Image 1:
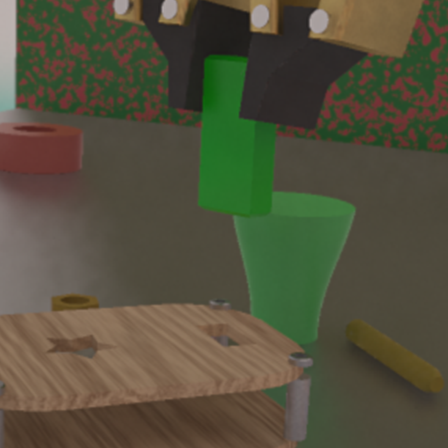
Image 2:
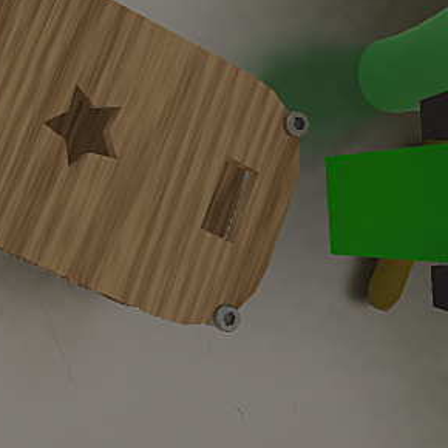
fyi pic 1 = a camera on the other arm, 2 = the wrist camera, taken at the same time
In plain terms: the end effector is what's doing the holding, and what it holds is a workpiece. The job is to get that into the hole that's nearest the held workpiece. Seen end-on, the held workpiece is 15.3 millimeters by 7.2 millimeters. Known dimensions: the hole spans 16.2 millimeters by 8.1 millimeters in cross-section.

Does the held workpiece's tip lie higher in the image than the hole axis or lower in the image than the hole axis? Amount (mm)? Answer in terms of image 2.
1 mm lower

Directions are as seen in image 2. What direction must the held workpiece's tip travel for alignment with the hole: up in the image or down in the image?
Up

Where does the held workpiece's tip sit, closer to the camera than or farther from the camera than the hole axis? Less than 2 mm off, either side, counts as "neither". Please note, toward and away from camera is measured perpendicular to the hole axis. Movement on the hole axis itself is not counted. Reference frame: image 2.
neither
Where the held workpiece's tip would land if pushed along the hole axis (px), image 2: (228, 202)
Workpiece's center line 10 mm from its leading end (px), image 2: (398, 204)
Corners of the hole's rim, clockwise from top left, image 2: (227, 155), (259, 172), (233, 243), (200, 228)
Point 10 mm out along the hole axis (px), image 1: (228, 292)
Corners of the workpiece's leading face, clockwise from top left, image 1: (203, 209), (219, 207), (265, 216), (249, 218)

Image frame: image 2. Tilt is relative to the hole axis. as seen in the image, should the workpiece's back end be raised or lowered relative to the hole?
it should be lowered.

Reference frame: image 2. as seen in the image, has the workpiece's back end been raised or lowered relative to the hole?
it's been raised.
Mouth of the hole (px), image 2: (230, 199)
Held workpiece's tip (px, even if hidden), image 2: (341, 205)

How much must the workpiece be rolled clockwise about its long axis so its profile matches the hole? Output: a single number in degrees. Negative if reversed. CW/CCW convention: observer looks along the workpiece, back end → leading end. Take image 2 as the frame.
24

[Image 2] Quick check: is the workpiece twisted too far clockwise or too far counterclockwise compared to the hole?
counterclockwise
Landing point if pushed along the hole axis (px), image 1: (226, 335)
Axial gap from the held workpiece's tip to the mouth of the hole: 29 mm
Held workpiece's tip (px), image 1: (234, 212)
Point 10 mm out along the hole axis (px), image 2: (263, 200)
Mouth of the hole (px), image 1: (225, 334)
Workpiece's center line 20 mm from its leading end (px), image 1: (239, 122)
